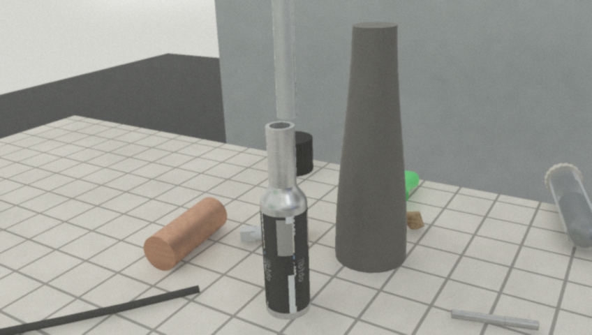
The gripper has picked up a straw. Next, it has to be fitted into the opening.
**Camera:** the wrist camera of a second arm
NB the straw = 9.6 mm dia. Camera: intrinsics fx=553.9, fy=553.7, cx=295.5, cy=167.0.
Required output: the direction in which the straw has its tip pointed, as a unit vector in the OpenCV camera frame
[0.03, 0.93, 0.37]
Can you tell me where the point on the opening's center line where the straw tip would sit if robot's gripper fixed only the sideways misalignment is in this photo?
(279, 115)
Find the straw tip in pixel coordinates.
(287, 116)
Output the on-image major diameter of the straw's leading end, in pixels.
20
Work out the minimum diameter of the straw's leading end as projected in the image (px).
6
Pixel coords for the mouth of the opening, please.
(279, 125)
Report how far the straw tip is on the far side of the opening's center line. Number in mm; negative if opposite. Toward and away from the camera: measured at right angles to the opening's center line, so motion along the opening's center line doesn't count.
-3.0
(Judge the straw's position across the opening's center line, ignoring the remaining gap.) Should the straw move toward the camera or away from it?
away
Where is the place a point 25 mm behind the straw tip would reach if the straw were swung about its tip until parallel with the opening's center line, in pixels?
(285, 65)
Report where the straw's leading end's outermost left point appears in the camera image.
(277, 117)
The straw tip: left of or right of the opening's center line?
Right
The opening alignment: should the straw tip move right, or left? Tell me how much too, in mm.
3.7 mm left
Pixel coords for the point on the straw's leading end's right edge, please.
(297, 116)
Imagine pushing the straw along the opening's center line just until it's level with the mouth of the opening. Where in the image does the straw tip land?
(287, 127)
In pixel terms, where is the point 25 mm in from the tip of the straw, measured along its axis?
(285, 65)
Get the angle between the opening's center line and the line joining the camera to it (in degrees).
72
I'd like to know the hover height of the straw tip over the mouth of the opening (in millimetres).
5.2
